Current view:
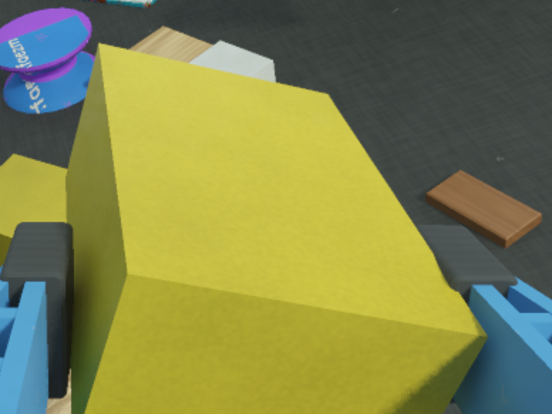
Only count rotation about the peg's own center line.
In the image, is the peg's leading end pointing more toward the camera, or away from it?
Away

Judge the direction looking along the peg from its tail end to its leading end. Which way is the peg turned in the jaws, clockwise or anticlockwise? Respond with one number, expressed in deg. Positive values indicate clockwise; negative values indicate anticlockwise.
14

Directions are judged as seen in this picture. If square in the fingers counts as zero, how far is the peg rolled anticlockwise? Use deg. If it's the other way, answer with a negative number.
-14
